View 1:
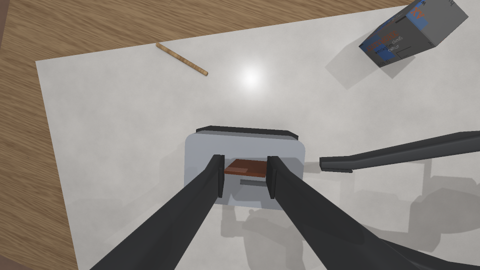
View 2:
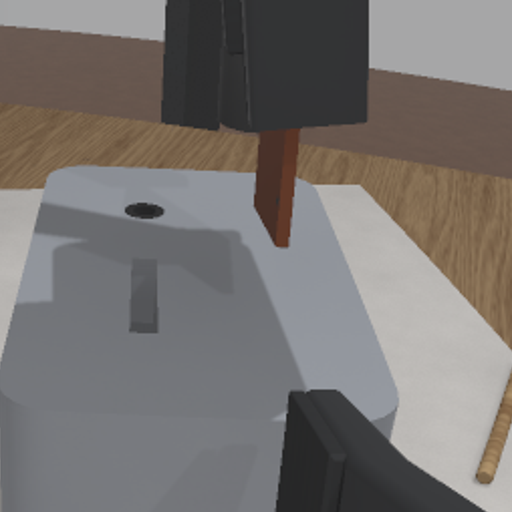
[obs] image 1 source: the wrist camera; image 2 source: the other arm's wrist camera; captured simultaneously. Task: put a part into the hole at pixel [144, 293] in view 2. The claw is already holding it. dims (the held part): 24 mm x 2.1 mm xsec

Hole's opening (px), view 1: [256, 183]
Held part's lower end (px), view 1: [252, 161]
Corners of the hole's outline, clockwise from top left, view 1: [240, 179], [273, 182], [273, 187], [240, 184]
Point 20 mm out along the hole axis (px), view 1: [256, 193]
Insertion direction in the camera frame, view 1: [0.09, -0.11, 0.99]
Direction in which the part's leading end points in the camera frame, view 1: [0.22, -0.09, 0.97]
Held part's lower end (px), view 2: [269, 226]
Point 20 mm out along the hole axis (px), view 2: [149, 178]
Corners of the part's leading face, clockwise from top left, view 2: [253, 206], [265, 207], [288, 248], [275, 247]
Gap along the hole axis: 10.9 mm
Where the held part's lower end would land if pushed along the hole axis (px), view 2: [263, 285]
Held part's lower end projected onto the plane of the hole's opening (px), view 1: [252, 158]

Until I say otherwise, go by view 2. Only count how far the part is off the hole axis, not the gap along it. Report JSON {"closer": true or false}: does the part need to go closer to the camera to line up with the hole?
{"closer": true}

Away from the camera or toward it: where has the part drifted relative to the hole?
Away from it

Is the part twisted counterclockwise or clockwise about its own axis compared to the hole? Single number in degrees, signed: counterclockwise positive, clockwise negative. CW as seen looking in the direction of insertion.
2

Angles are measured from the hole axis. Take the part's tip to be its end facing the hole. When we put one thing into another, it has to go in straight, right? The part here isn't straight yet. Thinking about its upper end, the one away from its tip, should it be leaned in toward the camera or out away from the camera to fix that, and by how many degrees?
In toward the camera, 8 degrees.

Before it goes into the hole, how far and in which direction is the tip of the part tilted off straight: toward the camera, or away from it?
8° toward the camera

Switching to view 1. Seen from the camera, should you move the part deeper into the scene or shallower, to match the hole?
Deeper

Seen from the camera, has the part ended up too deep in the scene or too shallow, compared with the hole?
Too shallow

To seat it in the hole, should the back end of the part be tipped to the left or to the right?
right

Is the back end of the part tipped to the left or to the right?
left
